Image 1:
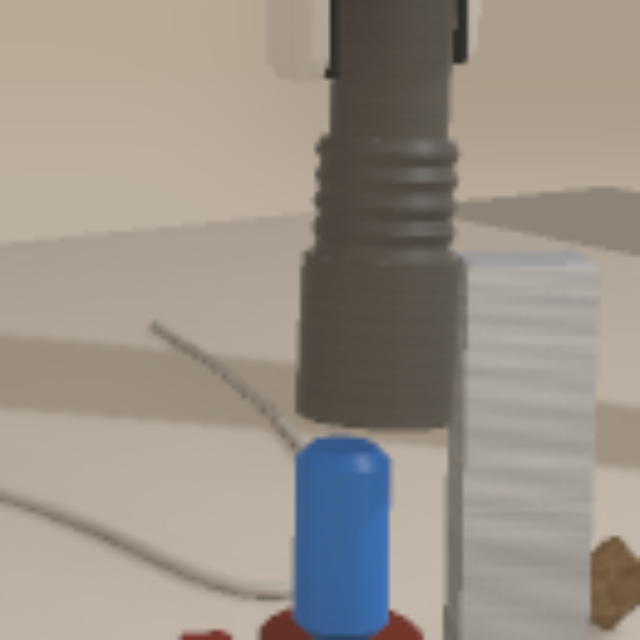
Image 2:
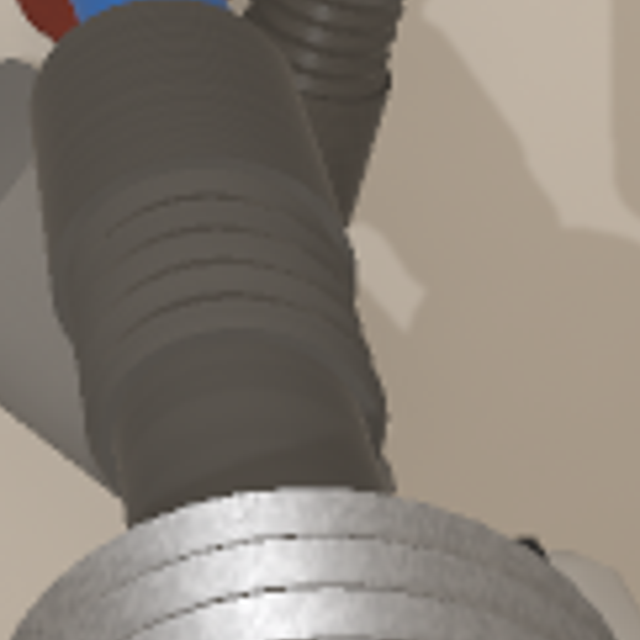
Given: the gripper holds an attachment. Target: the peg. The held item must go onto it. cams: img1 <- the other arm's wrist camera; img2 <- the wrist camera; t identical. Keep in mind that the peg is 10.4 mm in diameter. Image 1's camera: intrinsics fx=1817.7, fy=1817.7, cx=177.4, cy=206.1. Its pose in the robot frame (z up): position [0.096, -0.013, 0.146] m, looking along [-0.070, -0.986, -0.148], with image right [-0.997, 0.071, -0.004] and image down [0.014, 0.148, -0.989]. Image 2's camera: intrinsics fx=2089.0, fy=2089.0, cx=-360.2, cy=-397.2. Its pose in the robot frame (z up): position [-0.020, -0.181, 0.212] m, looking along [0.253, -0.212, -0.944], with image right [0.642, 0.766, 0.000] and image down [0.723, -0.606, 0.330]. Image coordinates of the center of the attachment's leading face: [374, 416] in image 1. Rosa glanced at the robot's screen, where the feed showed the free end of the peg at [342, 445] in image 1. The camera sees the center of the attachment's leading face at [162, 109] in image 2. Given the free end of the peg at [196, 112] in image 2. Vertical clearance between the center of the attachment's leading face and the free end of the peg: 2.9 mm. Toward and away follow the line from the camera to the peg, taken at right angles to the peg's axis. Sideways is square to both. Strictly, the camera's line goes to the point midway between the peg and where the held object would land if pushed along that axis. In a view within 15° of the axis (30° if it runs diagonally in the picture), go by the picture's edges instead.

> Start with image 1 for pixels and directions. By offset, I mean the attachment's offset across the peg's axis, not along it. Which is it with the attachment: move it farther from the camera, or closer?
Move it closer to the camera, 2 mm.
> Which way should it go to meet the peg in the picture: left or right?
Left
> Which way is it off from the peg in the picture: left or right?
Right
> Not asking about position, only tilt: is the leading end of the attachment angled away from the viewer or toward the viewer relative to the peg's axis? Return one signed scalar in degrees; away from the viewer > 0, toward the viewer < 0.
-6
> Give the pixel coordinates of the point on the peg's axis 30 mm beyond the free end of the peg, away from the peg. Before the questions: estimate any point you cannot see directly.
[345, 172]
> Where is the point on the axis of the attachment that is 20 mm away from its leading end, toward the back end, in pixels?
[383, 234]
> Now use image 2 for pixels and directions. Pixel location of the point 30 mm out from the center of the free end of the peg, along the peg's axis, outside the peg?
[336, 424]
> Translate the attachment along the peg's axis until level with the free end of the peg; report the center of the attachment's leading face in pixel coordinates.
[152, 86]
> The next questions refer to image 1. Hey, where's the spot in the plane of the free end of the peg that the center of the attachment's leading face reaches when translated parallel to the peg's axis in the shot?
[373, 442]
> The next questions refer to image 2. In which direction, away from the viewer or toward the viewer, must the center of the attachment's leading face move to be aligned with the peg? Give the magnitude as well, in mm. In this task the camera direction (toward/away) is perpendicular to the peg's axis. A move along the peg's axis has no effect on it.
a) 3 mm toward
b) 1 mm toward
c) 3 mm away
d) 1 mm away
c
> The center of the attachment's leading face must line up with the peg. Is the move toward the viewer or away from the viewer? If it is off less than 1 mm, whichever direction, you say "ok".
away
